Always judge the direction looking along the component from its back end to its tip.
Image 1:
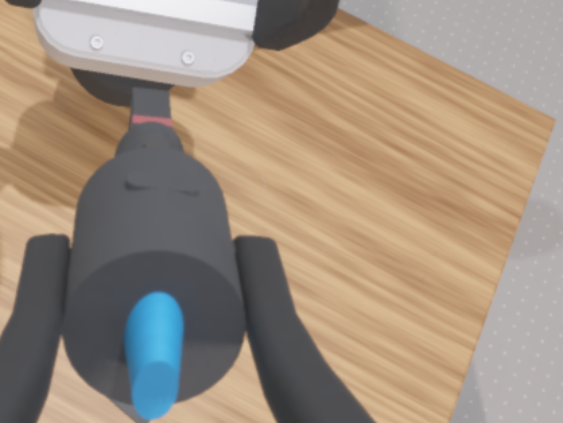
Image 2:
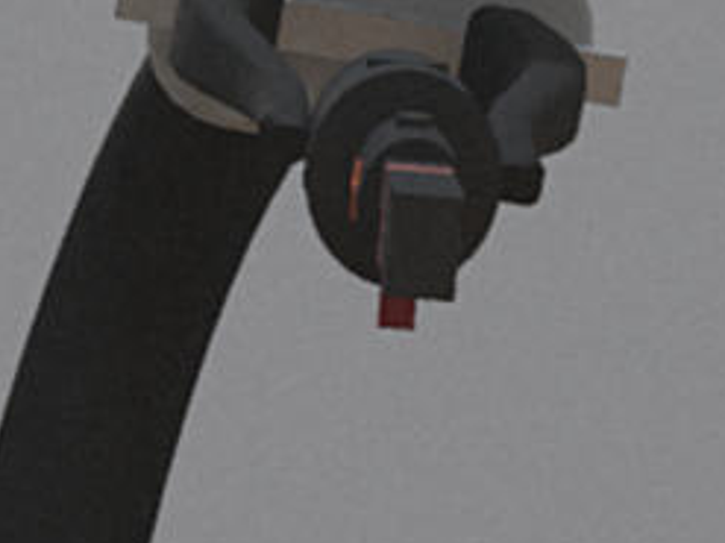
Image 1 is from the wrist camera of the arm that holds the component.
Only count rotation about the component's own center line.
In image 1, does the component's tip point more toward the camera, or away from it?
Away
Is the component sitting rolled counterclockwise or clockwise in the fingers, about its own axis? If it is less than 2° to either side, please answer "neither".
Clockwise
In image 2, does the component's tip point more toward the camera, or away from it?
Toward
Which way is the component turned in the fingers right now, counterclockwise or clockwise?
Clockwise
